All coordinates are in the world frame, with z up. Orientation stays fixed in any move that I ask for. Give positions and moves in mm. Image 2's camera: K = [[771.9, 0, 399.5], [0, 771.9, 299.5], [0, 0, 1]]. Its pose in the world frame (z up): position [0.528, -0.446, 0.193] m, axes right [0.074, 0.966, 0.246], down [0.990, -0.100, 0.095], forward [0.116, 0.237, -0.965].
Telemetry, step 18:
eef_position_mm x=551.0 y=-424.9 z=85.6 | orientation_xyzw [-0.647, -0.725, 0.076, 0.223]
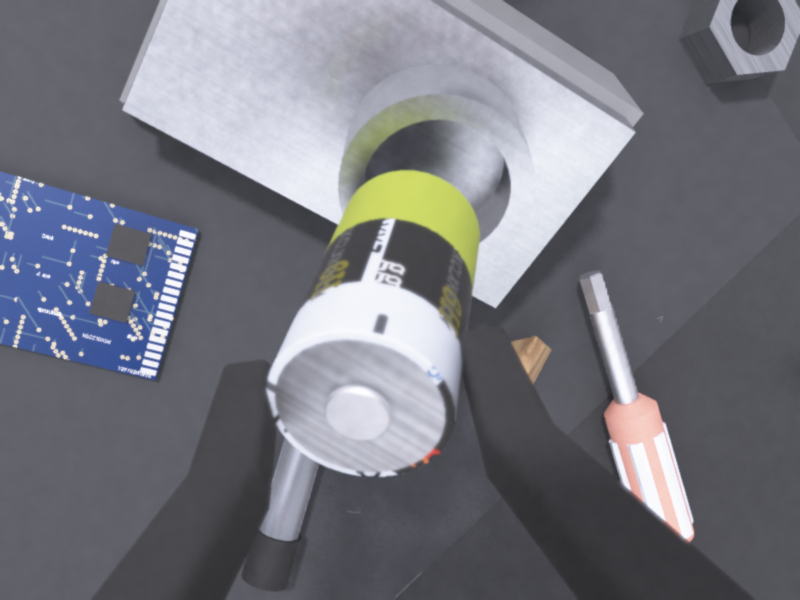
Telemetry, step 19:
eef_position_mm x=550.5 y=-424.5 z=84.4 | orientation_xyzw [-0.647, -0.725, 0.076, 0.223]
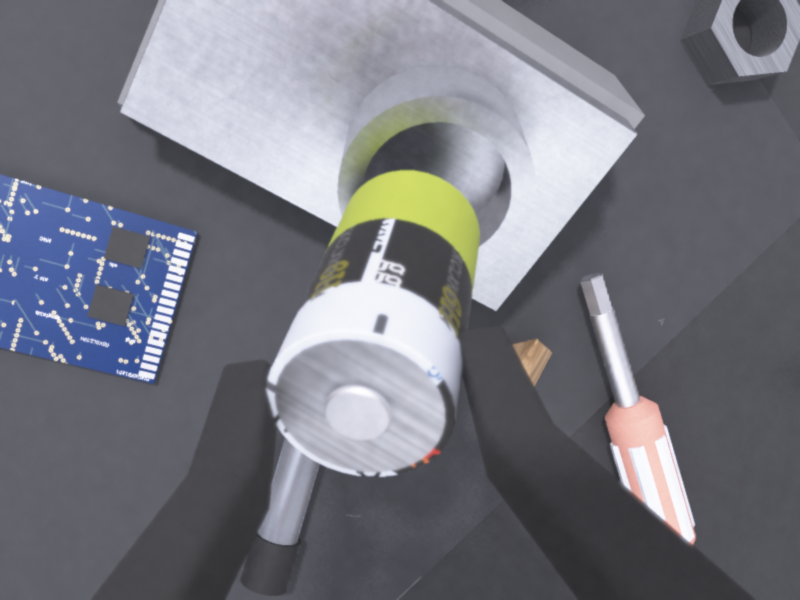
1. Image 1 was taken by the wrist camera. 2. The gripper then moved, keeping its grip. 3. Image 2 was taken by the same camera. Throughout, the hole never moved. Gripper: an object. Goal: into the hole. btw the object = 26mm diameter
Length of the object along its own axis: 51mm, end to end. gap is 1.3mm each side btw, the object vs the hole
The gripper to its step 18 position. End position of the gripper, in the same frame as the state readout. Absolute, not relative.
x=551.0 y=-424.9 z=85.6
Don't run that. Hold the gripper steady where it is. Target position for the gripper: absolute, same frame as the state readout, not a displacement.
x=550.5 y=-424.5 z=84.4
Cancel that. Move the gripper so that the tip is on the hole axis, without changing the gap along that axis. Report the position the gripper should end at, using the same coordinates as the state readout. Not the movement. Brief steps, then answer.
Now at x=550.5 y=-424.5 z=84.4
Move by x=-4.3 y=4.5 z=3.5
x: 550.5 - 4.3 = 546.2
y: -424.5 + 4.5 = -420.0
z: 84.4 + 3.5 = 87.9
So: x=546.2 y=-420.0 z=87.9
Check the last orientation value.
[-0.647, -0.725, 0.076, 0.223]
